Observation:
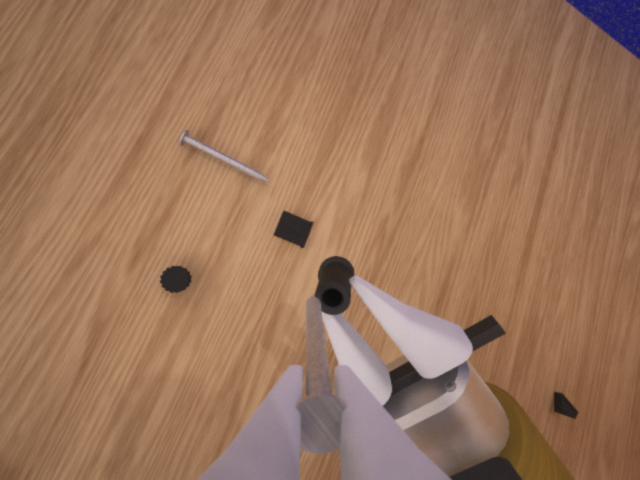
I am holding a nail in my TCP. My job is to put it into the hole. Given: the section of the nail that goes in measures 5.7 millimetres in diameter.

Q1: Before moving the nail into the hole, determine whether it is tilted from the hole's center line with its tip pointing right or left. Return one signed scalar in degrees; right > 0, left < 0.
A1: -8
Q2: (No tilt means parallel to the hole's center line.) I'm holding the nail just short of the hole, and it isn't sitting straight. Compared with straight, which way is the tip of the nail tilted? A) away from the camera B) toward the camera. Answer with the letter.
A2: A
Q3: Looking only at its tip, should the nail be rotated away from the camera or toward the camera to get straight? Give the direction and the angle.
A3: Toward the camera, 6°
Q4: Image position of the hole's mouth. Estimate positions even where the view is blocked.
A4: (332, 298)
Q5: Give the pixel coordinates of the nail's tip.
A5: (312, 296)
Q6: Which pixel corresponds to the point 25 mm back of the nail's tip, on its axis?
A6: (314, 323)
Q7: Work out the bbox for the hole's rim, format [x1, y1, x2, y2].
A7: [322, 289, 342, 307]
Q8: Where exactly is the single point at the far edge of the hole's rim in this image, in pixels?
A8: (330, 307)
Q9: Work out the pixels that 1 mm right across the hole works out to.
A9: 2.4
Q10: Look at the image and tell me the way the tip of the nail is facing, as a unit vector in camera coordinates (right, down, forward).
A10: [-0.05, -0.18, 0.98]
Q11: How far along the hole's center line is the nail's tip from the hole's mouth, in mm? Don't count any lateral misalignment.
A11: 3.1 mm
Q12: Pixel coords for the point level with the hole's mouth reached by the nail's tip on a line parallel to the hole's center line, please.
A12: (313, 293)
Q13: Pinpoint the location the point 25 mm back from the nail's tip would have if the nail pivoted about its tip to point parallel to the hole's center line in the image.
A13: (302, 328)
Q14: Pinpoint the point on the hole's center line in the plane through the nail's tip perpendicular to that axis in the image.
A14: (331, 302)
